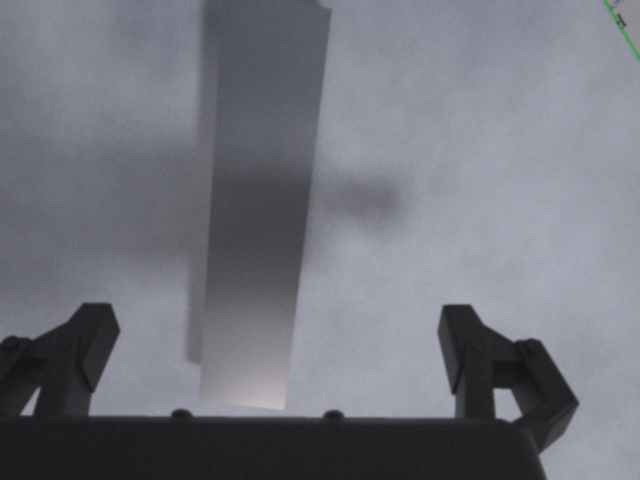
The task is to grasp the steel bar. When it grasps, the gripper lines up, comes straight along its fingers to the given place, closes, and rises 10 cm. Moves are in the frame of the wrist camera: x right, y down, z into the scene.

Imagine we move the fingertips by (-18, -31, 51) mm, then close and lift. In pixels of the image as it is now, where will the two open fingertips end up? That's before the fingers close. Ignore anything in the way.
(123, 225) and (368, 225)

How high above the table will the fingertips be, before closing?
12 mm

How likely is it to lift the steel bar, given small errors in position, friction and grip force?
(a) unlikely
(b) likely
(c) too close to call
c

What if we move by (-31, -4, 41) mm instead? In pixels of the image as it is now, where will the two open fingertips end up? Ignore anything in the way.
(79, 290) and (336, 291)

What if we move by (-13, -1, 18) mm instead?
(98, 305) and (389, 307)
